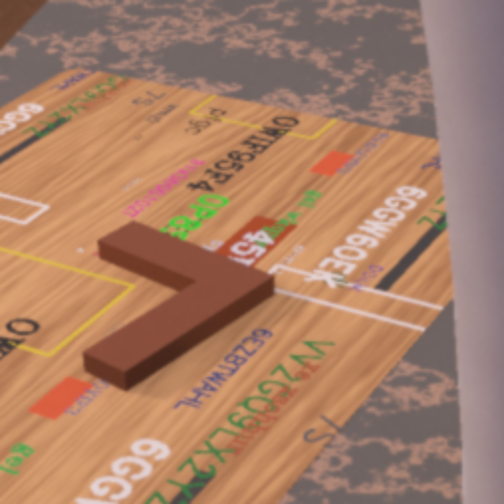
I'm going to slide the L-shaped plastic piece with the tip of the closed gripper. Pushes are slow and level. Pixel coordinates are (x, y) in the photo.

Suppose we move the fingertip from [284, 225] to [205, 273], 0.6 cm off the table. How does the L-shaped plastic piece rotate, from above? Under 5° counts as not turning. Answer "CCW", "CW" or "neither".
neither
